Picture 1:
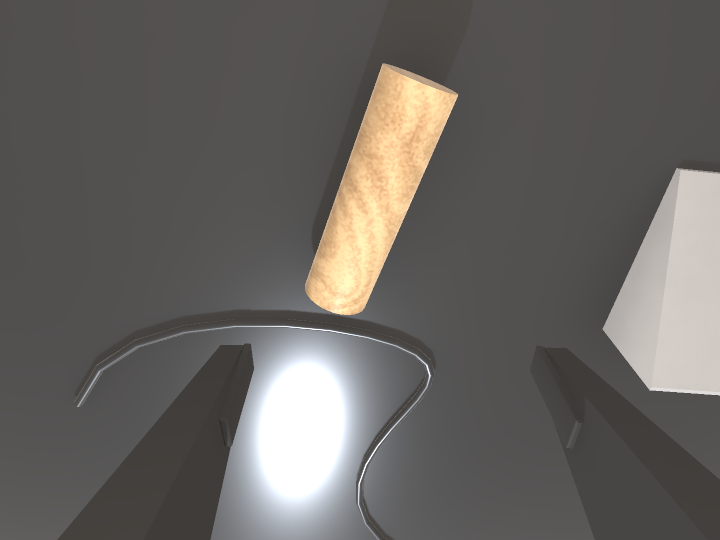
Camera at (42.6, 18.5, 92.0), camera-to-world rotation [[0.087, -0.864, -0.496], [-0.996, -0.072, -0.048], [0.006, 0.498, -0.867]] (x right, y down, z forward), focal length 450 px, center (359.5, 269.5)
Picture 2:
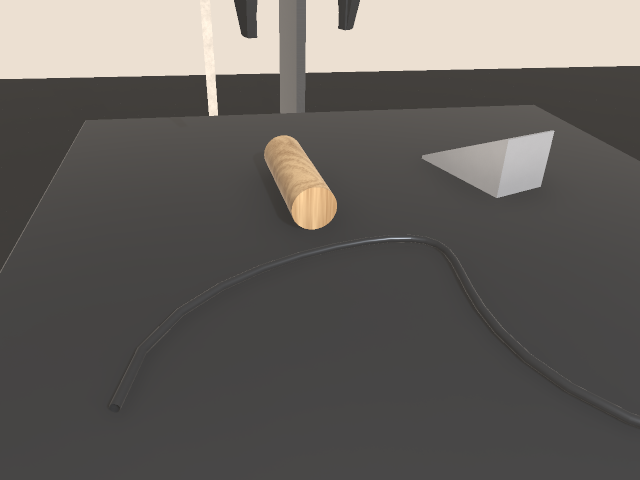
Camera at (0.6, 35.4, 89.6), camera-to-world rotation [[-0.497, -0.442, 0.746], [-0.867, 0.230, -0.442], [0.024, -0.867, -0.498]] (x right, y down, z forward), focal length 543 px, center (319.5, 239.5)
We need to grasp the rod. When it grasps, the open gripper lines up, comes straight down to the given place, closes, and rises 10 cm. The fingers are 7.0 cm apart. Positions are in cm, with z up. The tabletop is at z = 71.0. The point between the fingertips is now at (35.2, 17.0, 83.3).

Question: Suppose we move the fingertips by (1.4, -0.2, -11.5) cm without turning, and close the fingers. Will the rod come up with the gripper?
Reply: Yes.

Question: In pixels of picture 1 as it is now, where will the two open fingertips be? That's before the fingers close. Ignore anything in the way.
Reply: (306, 164) and (459, 166)

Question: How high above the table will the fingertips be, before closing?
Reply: 0.8 cm

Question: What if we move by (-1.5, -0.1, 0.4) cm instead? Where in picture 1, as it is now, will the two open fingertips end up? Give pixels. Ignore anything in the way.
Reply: (254, 412) and (524, 414)

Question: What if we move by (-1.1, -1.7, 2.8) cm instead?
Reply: (309, 491) and (642, 492)

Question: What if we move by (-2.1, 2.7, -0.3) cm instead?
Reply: (159, 402) and (413, 403)

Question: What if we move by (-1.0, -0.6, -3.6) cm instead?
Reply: (293, 306) and (504, 308)

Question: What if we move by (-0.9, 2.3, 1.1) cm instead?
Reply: (147, 408) and (443, 410)

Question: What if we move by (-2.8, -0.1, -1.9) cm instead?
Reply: (270, 382) and (490, 384)

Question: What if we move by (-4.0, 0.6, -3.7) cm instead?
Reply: (258, 372) and (450, 373)

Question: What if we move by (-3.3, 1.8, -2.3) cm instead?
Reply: (213, 384) and (426, 385)
